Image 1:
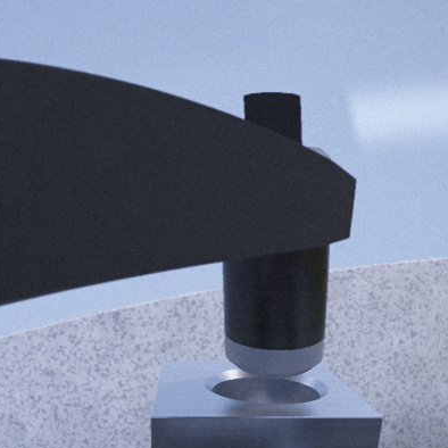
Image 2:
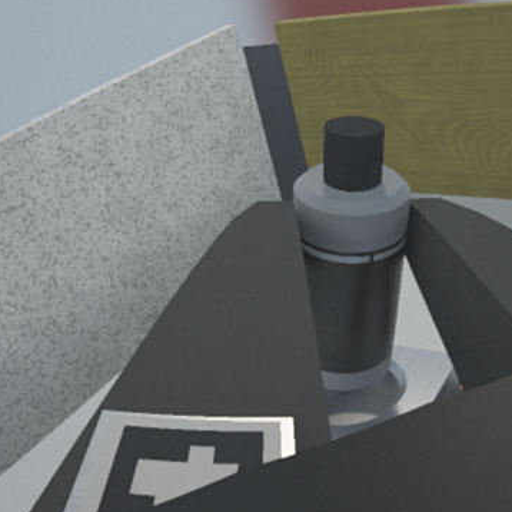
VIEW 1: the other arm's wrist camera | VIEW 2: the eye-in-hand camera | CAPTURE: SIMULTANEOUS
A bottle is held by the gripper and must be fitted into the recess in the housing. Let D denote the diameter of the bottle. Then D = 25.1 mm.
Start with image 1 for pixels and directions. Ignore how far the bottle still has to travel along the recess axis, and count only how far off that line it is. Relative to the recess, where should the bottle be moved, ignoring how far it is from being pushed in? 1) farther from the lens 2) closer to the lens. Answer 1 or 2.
2

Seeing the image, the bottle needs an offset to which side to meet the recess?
The left

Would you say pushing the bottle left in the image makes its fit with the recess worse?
No

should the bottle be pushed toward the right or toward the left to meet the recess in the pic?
toward the left

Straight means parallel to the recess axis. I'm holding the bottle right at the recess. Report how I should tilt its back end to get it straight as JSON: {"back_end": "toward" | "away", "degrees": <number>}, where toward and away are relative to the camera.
{"back_end": "away", "degrees": 12}

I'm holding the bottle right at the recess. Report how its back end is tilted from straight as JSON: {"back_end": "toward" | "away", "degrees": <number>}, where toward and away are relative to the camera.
{"back_end": "toward", "degrees": 12}
